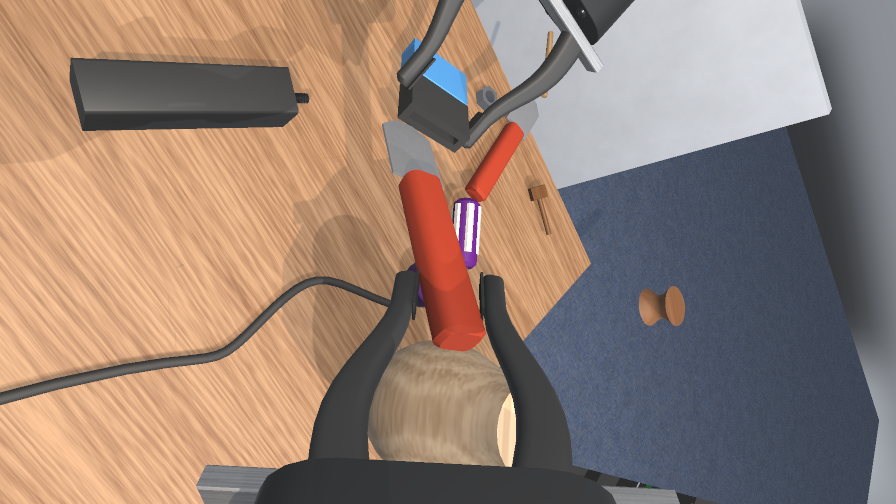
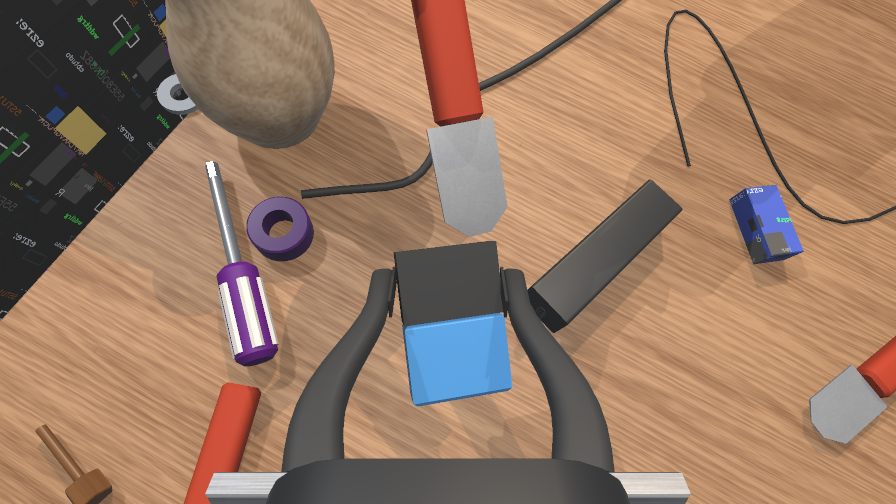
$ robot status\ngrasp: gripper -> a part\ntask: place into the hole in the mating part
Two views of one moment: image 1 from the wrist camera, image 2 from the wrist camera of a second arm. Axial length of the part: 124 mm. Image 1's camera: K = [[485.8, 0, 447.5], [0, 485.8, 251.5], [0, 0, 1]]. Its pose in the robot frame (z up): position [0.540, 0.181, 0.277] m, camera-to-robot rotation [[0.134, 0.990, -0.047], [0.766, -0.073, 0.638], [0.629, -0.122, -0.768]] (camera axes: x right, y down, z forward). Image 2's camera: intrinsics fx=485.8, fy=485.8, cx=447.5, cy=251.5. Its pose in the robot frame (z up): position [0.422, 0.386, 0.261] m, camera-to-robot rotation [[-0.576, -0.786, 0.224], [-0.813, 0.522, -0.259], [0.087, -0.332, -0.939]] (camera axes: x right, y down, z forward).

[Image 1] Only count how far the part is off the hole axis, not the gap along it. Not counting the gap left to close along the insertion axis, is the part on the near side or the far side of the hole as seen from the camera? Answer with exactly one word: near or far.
near
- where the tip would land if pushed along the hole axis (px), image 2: (480, 241)

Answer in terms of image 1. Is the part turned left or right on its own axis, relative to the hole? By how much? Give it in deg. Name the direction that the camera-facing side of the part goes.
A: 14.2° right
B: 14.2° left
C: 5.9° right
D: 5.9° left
D

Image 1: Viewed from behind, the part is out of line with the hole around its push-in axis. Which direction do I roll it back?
Clockwise
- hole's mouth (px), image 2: (443, 246)
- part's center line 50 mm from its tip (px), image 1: (421, 192)
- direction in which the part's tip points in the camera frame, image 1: [-0.21, -0.76, 0.61]
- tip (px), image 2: (480, 234)

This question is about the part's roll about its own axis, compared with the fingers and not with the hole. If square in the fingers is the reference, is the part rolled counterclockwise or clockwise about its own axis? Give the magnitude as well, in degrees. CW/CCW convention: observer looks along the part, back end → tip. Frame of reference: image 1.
clockwise, 31.8°
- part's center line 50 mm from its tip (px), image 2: (456, 103)
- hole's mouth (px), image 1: (434, 128)
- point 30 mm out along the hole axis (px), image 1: (434, 171)
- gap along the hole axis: 3.0 mm
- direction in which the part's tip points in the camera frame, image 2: [0.19, 0.96, 0.23]

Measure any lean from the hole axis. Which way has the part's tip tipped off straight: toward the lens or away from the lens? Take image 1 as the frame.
Away from the lens, by 4.6°.

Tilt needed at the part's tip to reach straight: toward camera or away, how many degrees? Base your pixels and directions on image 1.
Toward, 4.6°
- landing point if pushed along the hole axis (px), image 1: (404, 119)
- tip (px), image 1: (403, 123)
